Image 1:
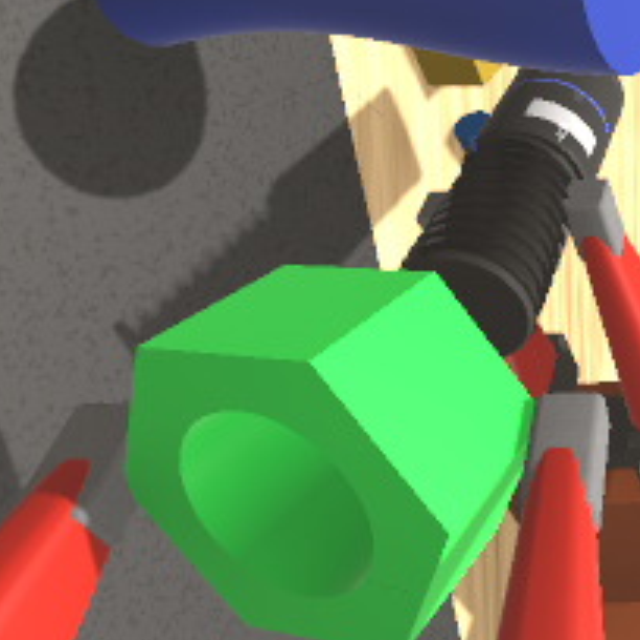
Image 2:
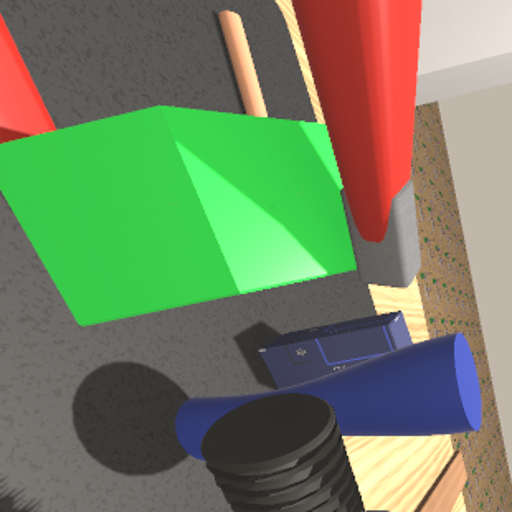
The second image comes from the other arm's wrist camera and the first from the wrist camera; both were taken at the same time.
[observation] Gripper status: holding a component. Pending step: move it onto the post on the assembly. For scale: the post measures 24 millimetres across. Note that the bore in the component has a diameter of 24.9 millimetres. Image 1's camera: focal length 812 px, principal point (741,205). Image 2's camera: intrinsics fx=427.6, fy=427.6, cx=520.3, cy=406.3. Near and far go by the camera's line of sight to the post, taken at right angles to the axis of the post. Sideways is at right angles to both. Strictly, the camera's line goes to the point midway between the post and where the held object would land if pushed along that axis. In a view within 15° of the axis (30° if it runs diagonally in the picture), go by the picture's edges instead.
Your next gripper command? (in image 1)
Tilt the component's rear end 16.9° right and 4.2° away from the camera, pivoting on its leading end. Shift the component 2.5 mm right and 5.7 mm away from the camera. Then push it straight on.
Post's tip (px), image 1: (460,313)
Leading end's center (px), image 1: (395,400)
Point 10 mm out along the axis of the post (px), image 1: (438,358)
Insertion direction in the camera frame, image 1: [0.05, -0.56, 0.82]
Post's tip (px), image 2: (269,424)
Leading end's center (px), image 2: (247,292)
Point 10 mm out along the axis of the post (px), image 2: (250,380)
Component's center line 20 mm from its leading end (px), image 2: (192,159)
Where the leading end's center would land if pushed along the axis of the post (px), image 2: (290,406)
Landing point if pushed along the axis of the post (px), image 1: (457,283)
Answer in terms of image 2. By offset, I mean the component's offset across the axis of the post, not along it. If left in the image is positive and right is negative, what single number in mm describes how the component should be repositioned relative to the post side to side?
+4.6 mm
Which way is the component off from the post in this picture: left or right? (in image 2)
right
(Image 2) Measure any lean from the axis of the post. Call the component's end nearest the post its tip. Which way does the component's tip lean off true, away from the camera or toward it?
Toward
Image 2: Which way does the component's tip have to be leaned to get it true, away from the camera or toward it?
Away
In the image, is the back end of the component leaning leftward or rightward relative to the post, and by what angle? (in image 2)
Leftward, 1.7°
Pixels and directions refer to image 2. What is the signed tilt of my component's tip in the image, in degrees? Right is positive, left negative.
1.7°
